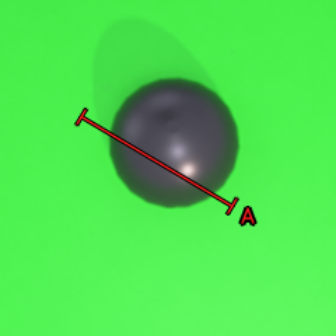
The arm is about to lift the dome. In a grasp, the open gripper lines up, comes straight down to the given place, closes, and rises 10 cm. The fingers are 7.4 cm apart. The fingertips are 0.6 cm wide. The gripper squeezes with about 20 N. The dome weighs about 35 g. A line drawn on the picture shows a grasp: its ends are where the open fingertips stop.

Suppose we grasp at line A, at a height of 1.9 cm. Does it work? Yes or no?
No
